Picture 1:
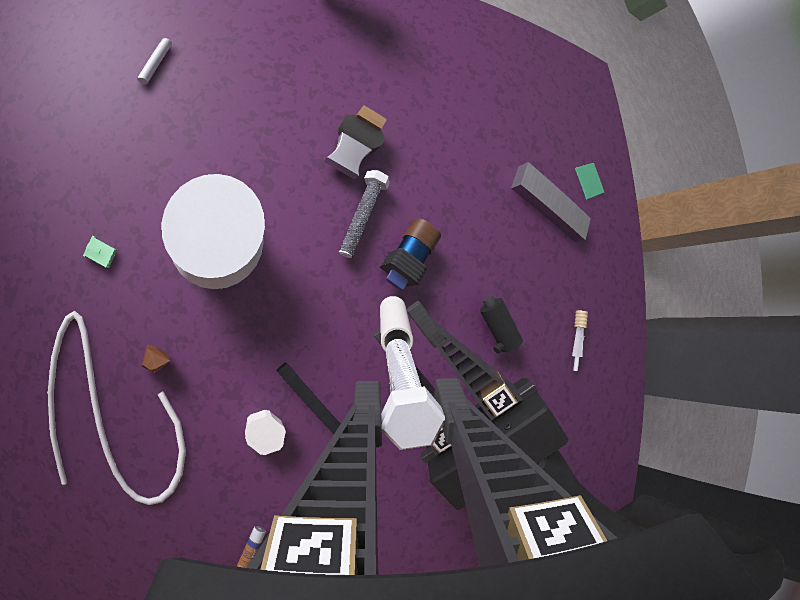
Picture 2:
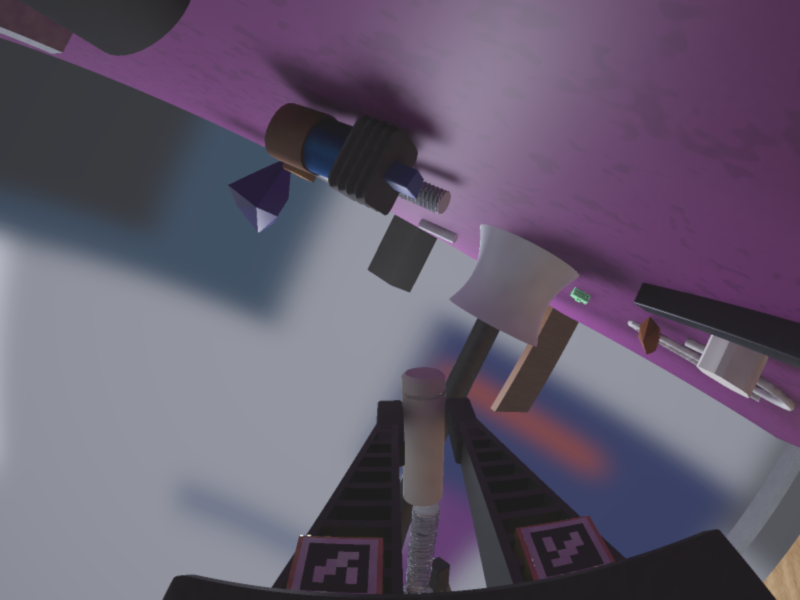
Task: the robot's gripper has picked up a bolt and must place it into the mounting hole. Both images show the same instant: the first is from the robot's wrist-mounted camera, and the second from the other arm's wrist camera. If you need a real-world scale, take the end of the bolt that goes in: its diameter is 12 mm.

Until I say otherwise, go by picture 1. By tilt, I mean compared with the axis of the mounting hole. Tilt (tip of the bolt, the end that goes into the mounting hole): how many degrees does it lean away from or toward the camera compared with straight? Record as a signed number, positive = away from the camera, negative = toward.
5°

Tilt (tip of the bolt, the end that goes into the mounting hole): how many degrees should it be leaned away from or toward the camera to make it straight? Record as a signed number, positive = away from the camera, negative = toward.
-5°

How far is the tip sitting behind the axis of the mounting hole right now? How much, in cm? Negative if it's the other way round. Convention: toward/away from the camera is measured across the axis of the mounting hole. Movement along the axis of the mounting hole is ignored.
0.24

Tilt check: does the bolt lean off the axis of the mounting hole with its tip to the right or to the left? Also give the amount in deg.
Left, 2°

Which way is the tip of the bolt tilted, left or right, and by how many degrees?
Left, 2 degrees
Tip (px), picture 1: [397, 350]
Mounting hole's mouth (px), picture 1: [397, 341]
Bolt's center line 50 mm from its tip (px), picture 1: [406, 393]
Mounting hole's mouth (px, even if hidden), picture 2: [422, 495]
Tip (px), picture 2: [426, 506]
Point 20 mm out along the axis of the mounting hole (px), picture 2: [422, 530]
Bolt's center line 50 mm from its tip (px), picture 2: [417, 578]
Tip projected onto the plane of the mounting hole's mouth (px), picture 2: [426, 498]
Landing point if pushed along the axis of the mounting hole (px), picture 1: [397, 346]
